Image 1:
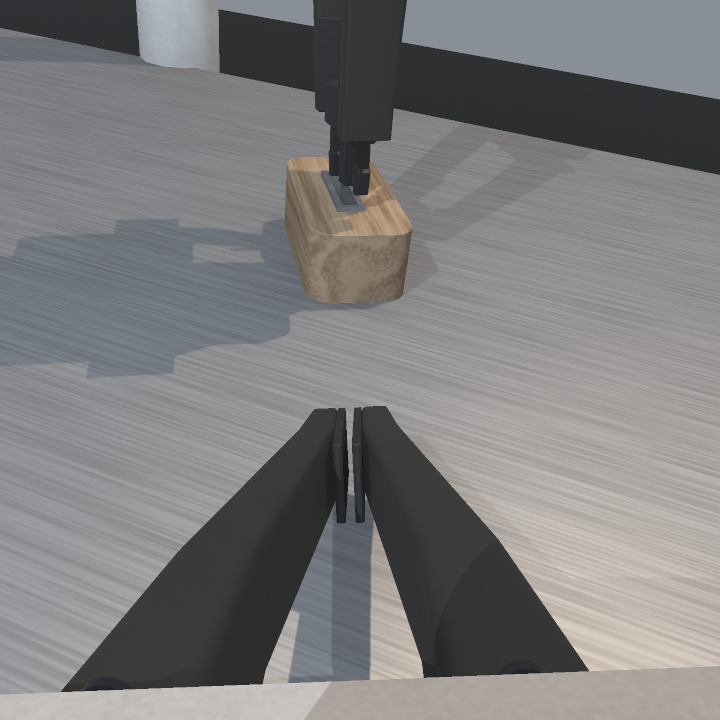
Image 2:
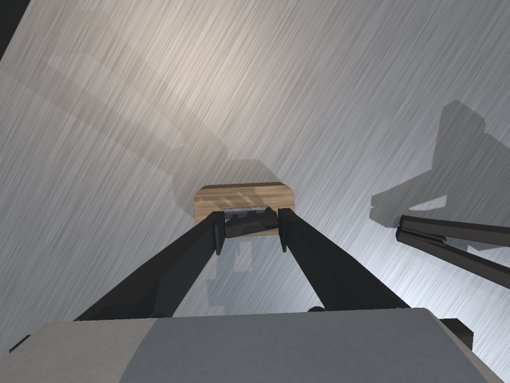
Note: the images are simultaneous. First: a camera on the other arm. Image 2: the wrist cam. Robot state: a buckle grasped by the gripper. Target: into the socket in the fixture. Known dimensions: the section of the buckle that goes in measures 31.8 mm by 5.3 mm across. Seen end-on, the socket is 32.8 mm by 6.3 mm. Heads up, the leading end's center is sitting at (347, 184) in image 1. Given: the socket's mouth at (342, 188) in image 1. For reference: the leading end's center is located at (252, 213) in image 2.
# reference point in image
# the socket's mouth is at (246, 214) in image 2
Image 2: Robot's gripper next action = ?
Tilt the buckle's back end 5 degrees right, pivoting on its leading end. Twist it 10 degrees clockwise, as seen from its back end. Shift the buckle 4.5 mm left and 1.3 mm down in the image. Then guide it straight in.
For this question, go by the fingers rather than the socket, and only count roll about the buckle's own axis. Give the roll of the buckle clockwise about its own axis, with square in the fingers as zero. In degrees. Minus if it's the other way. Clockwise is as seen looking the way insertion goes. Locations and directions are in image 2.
-10
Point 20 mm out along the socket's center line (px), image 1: (346, 138)
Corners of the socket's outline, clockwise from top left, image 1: (327, 172), (342, 172), (358, 204), (342, 204)
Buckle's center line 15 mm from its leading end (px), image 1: (349, 145)
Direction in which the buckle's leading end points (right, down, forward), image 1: [-0.04, 0.86, 0.51]
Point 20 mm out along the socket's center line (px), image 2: (247, 220)
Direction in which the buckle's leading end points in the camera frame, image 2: [0.01, -0.17, 0.99]
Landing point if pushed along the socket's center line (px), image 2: (252, 212)
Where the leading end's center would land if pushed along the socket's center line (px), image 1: (347, 192)
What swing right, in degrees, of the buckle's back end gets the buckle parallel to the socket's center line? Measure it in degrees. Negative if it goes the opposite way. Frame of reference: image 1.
3
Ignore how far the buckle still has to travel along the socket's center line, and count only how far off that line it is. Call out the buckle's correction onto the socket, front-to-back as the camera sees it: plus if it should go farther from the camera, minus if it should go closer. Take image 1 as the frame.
+4.2 mm
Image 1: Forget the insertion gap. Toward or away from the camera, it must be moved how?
Away from the camera
